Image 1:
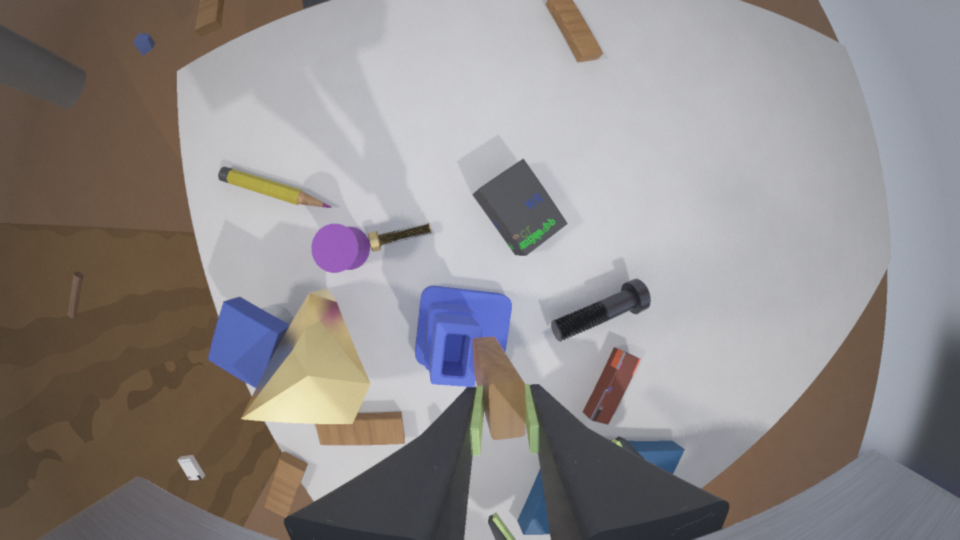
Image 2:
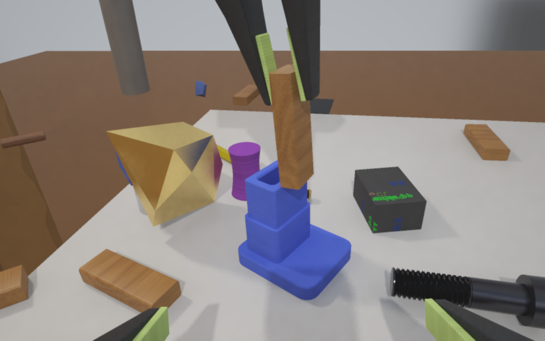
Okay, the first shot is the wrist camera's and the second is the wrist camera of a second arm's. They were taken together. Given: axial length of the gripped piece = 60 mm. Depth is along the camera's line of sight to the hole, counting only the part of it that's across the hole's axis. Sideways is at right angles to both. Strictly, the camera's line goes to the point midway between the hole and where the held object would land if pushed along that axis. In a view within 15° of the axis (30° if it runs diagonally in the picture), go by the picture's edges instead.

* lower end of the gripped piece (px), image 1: (485, 357)
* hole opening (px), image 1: (456, 356)
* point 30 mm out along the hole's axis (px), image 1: (465, 378)
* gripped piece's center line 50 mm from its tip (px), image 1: (502, 399)
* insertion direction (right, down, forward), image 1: [-0.18, -0.06, 0.98]
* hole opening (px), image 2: (276, 173)
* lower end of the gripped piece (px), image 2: (297, 179)
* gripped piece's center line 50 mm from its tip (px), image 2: (290, 89)
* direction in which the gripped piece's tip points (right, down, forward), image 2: [0.11, 0.89, 0.44]
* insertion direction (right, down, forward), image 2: [0.05, 0.87, 0.49]
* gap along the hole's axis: 1 mm
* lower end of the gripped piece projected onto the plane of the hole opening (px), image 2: (297, 180)
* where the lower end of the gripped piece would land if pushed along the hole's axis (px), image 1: (485, 357)
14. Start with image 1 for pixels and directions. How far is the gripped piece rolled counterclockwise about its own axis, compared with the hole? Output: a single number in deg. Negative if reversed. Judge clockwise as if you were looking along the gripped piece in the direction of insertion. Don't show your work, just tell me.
11
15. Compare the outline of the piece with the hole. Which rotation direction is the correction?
Clockwise
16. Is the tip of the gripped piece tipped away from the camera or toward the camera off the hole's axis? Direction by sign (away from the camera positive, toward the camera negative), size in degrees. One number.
3
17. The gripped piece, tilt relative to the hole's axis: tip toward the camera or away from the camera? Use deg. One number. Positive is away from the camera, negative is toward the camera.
3
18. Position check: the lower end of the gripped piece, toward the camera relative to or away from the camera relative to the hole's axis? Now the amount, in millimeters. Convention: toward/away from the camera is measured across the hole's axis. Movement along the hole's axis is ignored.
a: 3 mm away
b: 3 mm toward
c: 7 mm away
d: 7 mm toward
c
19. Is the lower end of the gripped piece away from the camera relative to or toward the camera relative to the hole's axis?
away
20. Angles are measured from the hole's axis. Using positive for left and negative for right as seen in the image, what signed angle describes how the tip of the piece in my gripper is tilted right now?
-4°
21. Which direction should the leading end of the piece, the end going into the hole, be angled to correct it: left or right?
left
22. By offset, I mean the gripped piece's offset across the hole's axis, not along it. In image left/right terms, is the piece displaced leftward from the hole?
No
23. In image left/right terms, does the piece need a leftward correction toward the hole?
Yes
